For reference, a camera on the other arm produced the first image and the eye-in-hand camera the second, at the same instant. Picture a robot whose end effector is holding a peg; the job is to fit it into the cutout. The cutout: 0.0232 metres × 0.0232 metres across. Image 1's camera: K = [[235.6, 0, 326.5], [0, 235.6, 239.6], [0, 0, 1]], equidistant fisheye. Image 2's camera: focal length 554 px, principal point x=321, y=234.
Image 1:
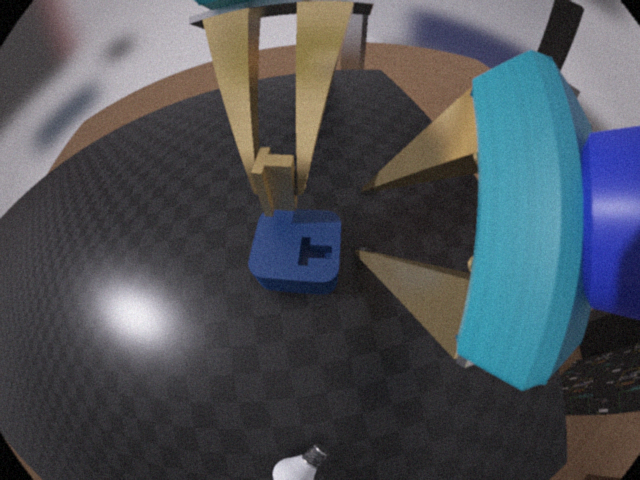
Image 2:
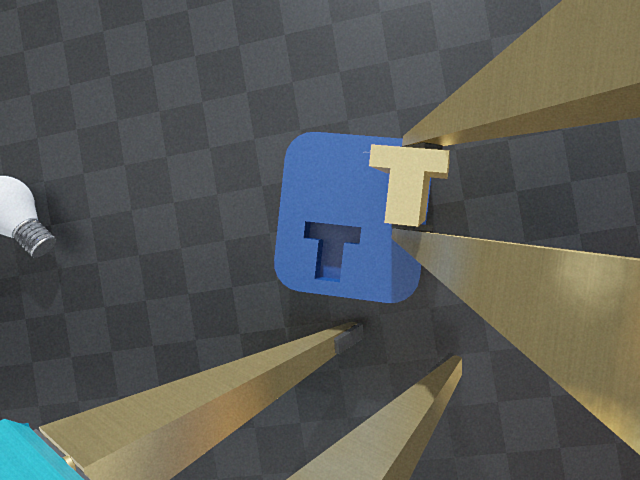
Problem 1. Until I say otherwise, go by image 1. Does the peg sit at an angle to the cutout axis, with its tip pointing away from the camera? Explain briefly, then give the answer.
If it were straight, the peg would be seen about 39° from end-on
It's seen about 36° from end-on
Its back end leans 39 - 36 = 3° toward the camera, so its tip points away from the camera
So: Yes
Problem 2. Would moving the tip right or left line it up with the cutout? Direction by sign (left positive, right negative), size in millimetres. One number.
-17.7
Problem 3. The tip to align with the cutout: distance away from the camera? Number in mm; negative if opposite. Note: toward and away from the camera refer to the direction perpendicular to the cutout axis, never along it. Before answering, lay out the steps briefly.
Tip at x=282, y=204, cutout at x=315, y=251
Gap along the axis ≈ 11.9 mm
Pushed straight in, it lands at x=284, y=213
Its miss has a component of 42.9 px away from the camera
Scale that way ≈ 1.12 px/mm
Offset = 42.9 / 1.12 = 38.3 mm
So: -38.3
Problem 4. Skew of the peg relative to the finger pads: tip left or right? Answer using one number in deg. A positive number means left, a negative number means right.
3
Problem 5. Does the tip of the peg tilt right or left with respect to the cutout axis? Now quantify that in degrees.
Left, 2 degrees
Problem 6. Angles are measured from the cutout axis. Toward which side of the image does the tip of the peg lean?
Left
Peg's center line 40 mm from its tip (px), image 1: x=275, y=168
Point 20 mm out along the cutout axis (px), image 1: x=314, y=237
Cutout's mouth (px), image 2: x=330, y=252
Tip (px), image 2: x=415, y=189
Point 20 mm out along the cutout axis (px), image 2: x=321, y=255
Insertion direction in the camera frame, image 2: [0.18, -0.01, 0.98]
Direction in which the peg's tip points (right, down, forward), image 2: [0.23, -0.06, 0.97]
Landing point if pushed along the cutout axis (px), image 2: x=415, y=191
